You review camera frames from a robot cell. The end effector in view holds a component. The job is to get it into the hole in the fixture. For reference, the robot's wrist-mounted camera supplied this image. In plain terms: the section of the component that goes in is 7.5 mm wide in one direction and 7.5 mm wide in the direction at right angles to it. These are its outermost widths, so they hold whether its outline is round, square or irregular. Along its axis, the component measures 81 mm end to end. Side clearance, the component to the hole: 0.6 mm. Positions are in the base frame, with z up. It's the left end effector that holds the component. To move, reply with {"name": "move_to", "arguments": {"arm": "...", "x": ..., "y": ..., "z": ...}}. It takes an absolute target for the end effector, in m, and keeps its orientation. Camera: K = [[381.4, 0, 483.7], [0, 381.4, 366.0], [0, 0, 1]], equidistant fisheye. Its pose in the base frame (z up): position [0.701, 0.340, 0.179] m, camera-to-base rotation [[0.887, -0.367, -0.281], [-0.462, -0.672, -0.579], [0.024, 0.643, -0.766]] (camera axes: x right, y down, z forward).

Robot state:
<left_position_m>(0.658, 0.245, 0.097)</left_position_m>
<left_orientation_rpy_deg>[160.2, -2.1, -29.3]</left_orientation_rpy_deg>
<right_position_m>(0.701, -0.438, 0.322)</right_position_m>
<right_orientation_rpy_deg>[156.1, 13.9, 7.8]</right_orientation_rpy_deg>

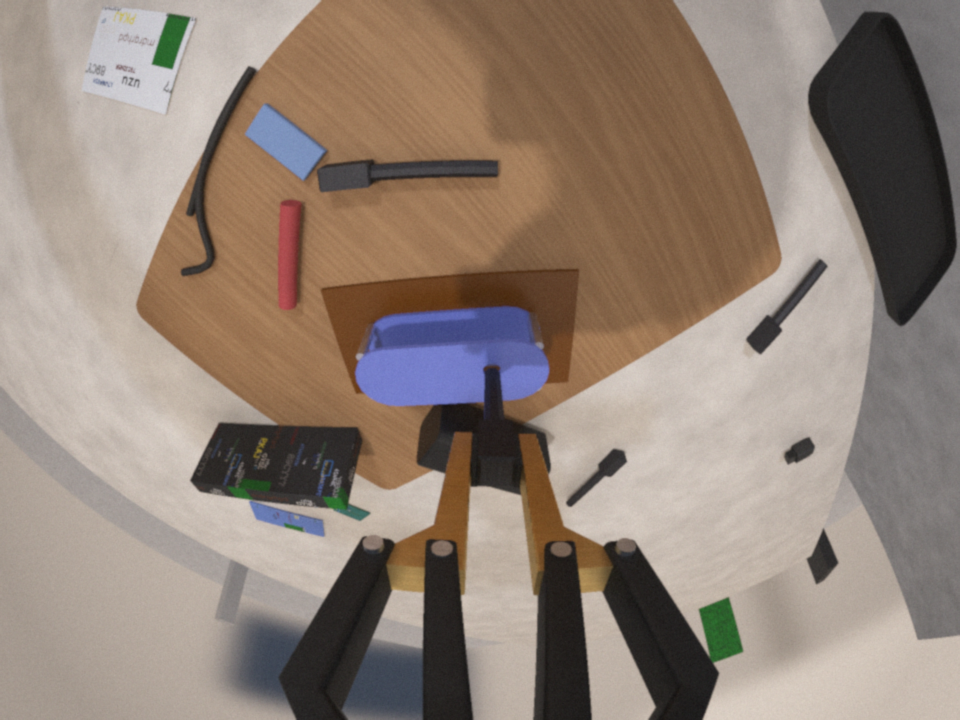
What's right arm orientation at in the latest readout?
[156.1, 13.9, 7.8]

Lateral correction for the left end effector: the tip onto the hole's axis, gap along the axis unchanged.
{"name": "move_to", "arguments": {"arm": "left", "x": 0.658, "y": 0.245, "z": 0.097}}
